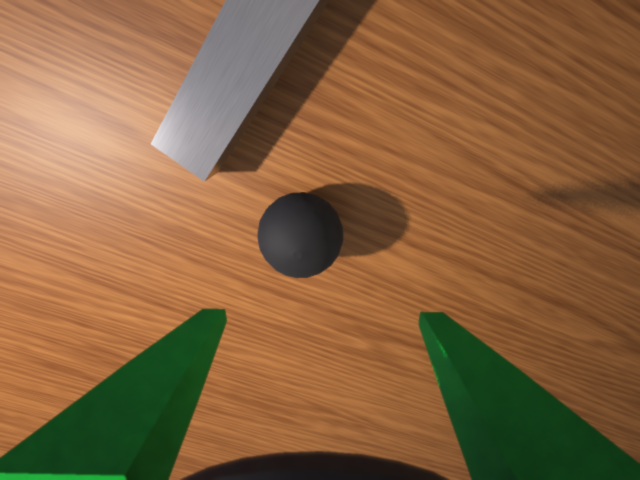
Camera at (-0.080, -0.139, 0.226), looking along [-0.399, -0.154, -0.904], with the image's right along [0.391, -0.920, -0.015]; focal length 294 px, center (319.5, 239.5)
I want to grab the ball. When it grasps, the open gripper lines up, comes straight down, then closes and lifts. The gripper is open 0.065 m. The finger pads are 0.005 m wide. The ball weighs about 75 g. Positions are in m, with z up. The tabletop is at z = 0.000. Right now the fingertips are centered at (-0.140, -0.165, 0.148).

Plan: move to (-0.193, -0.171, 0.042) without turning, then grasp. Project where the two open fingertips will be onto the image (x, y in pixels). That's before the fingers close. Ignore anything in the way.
(259, 275) and (347, 276)

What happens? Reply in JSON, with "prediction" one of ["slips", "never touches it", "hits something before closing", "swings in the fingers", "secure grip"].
{"prediction": "slips"}

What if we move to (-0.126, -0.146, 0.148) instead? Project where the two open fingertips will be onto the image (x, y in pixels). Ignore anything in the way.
(178, 259) and (390, 262)

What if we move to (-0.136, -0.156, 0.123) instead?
(227, 260) and (388, 262)

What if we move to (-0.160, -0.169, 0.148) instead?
(222, 357) and (399, 360)

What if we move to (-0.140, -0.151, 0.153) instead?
(177, 312) and (385, 315)

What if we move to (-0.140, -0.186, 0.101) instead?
(297, 266) and (430, 268)

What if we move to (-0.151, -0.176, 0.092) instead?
(273, 267) and (396, 269)

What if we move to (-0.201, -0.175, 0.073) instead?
(251, 312) and (350, 313)
